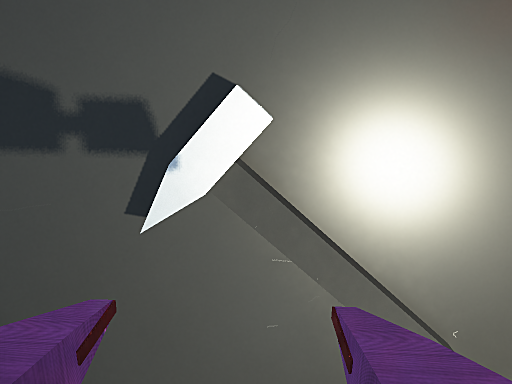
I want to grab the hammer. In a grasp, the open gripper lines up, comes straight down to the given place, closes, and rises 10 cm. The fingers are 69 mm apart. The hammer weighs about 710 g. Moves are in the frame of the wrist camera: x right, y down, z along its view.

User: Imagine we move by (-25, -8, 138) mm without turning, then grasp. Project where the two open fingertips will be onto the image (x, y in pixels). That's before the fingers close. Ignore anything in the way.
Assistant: (159, 231) and (254, 234)

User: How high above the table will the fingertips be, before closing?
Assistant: 14 mm

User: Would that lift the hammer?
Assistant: No.

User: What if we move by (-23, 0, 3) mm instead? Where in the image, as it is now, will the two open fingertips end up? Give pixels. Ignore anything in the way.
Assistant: (50, 302) and (258, 308)
